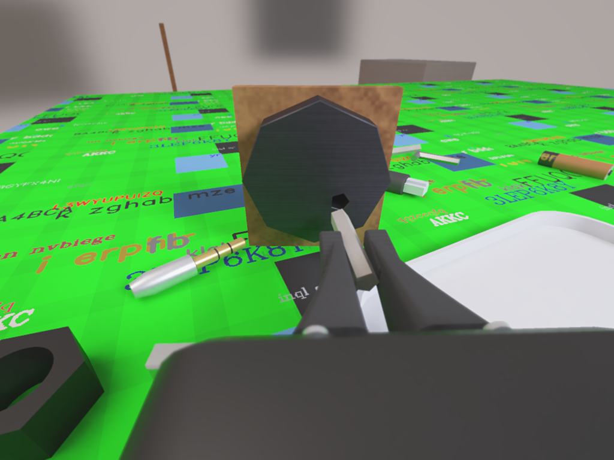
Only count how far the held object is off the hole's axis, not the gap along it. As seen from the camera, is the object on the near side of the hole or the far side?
far
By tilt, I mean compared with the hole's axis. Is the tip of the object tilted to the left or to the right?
The tip is tilted to the left.
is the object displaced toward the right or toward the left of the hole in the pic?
toward the left
